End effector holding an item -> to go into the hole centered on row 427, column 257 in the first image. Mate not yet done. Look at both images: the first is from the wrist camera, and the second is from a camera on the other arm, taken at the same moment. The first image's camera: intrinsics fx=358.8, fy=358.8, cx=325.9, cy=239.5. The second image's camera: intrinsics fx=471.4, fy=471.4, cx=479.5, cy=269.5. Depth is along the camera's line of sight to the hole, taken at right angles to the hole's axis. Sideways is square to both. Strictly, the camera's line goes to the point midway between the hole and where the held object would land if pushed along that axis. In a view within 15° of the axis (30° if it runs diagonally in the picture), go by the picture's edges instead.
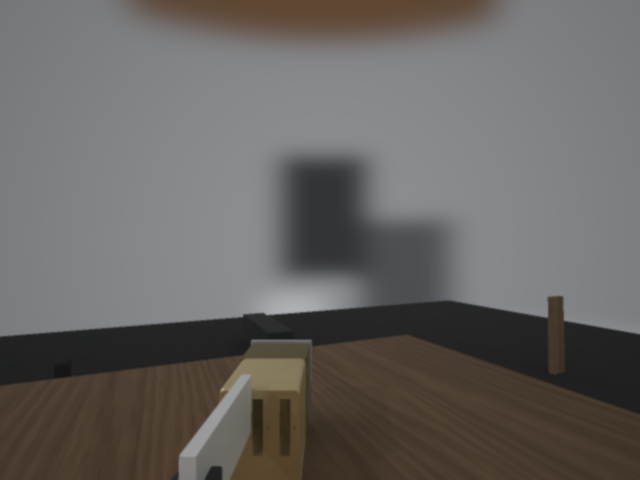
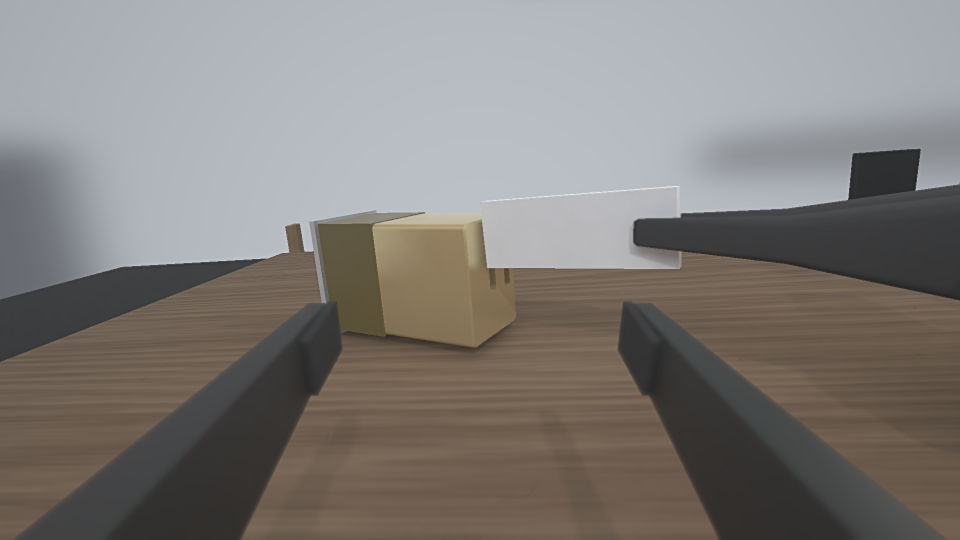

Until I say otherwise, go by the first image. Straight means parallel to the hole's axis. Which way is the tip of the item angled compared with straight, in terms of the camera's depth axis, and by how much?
Away from the camera, 2°

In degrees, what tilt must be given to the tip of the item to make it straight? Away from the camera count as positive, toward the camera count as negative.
-2°

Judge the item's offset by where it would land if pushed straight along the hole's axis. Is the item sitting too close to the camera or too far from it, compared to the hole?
Too close
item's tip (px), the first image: (246, 402)
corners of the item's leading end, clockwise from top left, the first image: (241, 374), (251, 374), (251, 431), (240, 431)
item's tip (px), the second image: (486, 234)
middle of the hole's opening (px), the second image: (491, 260)
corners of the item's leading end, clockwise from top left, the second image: (479, 202), (485, 200), (492, 265), (486, 267)
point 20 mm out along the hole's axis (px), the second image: (524, 262)
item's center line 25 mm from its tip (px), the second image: (530, 232)
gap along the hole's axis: 2 mm
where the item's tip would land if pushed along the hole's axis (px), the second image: (483, 234)
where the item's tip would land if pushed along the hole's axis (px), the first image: (247, 401)
